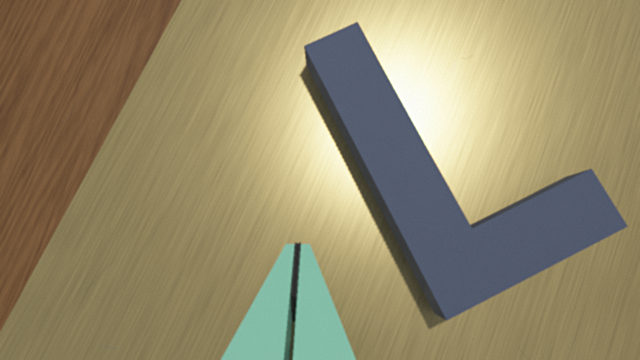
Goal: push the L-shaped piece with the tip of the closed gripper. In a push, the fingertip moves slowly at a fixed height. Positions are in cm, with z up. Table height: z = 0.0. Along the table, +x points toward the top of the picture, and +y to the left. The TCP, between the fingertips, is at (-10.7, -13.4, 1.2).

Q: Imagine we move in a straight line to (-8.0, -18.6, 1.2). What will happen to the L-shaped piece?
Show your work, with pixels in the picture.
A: The push goes from (298, 255) to (430, 185).
In the picture, it goes mostly right.
The center of mass is at (438, 184).
The push's line passes through the center of mass.
Pushing right, through the center of mass, slides it with almost no turn.
Answer: It slides along with almost no turn.
